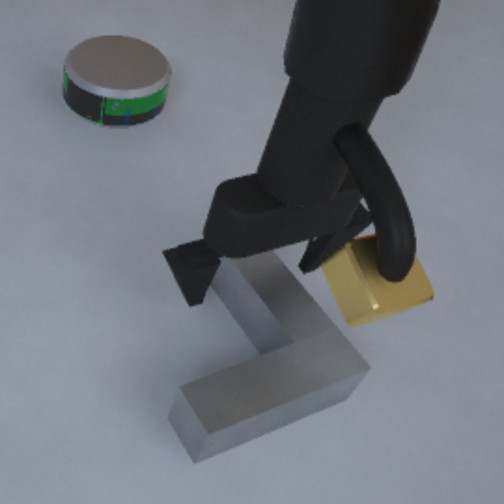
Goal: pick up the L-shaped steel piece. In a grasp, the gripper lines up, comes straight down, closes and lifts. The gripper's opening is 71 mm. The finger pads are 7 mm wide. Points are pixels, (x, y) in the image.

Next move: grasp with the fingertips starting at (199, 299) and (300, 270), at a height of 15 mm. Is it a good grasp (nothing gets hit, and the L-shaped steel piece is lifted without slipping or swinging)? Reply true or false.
false
